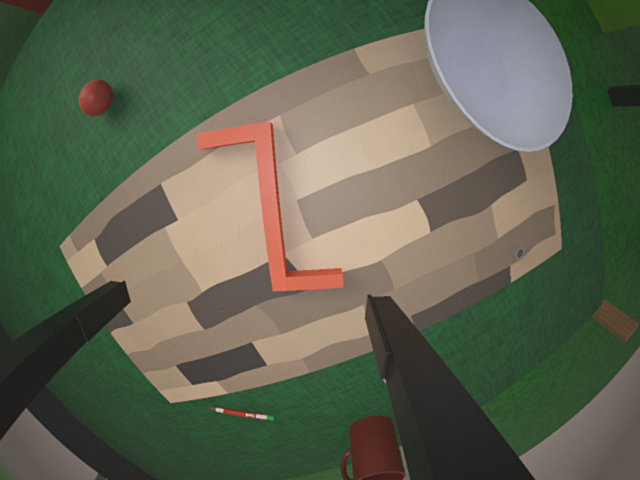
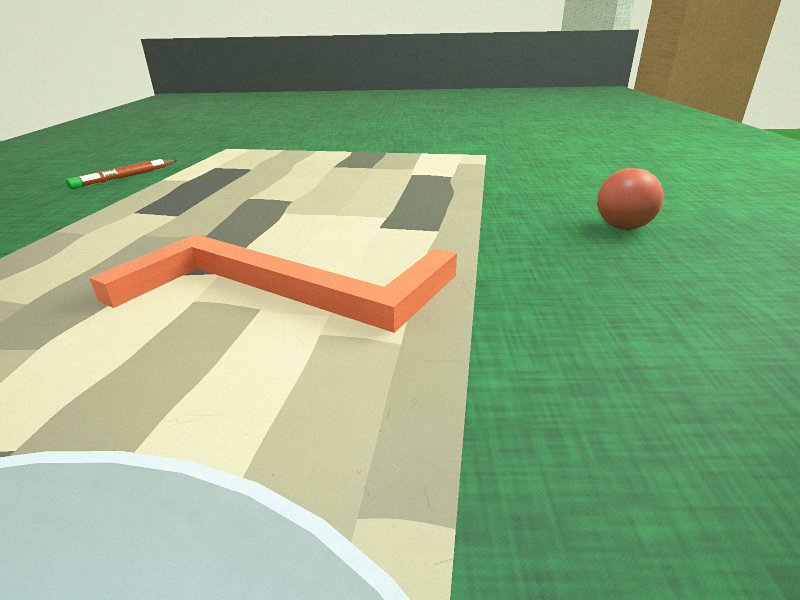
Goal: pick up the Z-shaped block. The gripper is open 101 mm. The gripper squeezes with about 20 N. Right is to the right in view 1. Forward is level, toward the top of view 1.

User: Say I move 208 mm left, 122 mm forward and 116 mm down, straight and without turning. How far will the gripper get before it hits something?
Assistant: All the way

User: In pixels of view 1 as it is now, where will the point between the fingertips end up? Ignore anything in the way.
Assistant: (80, 113)

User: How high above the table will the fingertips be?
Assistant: 56 mm

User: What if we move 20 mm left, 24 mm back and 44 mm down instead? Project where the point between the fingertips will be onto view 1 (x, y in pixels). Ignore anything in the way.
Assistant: (226, 297)

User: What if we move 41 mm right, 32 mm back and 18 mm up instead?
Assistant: (340, 398)

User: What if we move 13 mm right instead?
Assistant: (264, 303)

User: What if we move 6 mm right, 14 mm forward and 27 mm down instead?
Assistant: (257, 244)

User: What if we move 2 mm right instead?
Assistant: (236, 302)

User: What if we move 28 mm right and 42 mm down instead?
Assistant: (308, 261)

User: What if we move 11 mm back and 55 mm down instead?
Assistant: (261, 271)
